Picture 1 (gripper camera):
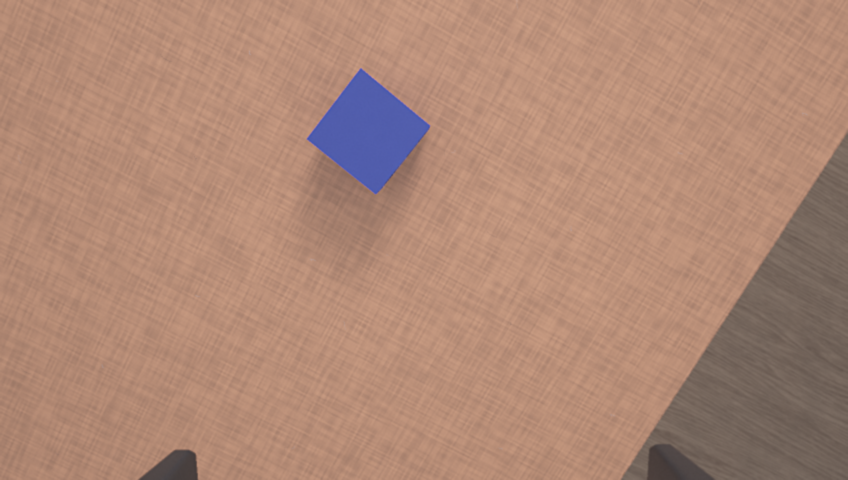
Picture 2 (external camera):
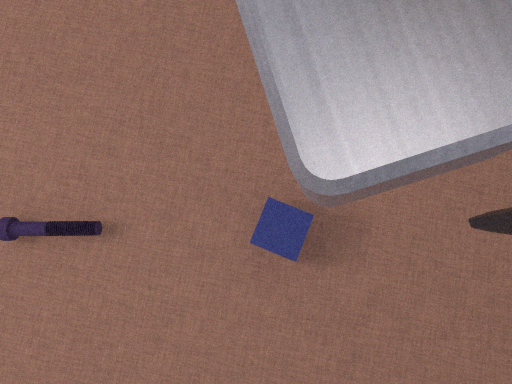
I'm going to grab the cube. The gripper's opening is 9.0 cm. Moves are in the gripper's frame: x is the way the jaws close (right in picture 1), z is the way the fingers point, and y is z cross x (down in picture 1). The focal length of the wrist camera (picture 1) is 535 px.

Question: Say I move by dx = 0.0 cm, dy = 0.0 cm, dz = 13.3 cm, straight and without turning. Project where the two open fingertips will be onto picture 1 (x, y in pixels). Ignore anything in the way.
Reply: (320, 296) and (522, 294)

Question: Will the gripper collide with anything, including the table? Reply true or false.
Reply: false

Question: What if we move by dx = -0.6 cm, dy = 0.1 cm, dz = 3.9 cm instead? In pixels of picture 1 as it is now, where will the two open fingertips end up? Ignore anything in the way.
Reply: (233, 392) and (563, 388)

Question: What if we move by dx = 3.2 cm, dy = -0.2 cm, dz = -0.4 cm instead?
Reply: (355, 474) and (820, 468)

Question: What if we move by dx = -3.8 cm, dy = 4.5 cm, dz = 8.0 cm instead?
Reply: (192, 456) and (442, 454)

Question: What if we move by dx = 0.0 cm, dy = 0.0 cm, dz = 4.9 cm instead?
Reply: (267, 373) and (576, 370)
